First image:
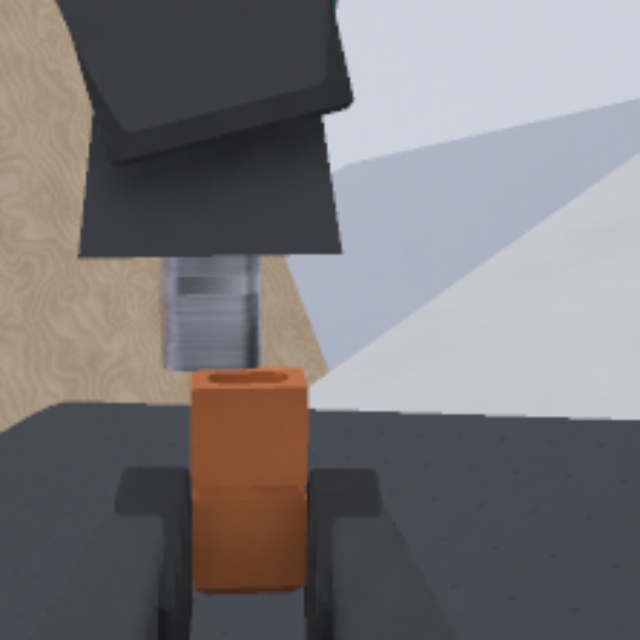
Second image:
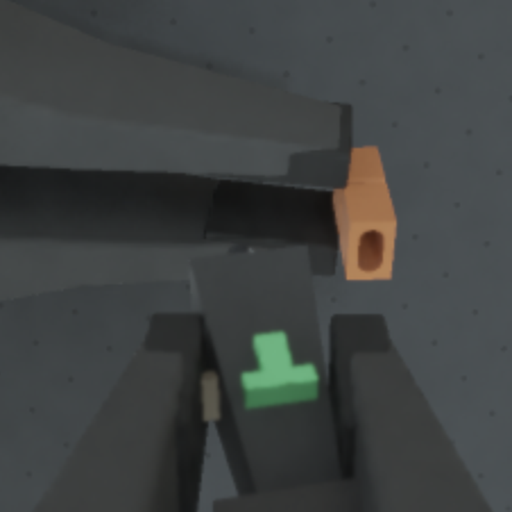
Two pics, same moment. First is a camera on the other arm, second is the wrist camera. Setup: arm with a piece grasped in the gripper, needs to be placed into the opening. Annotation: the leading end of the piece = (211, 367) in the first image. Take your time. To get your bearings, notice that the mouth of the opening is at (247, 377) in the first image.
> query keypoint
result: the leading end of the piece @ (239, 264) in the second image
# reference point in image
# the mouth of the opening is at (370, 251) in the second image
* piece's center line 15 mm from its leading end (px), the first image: (208, 190)
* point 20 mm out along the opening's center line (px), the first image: (247, 189)
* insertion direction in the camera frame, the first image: [-0.01, 0.97, 0.23]
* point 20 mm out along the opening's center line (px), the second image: (389, 337)
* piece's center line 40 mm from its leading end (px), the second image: (289, 479)
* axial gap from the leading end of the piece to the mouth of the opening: 7.5 mm
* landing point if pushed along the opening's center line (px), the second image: (239, 234)
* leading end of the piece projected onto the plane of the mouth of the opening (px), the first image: (212, 450)
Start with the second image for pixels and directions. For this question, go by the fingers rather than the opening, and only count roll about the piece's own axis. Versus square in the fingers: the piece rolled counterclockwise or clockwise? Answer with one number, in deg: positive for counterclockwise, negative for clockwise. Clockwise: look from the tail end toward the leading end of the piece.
0
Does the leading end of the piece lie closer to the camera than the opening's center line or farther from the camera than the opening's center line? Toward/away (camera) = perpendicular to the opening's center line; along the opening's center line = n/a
closer
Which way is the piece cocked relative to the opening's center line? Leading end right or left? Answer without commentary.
left
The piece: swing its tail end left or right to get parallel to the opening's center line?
left
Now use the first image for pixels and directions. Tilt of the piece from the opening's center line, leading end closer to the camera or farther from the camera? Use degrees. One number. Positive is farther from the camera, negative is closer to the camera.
-8
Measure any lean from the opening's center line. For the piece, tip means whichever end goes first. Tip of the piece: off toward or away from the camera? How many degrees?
Toward, 8°
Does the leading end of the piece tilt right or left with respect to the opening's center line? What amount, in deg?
right, 1 degree
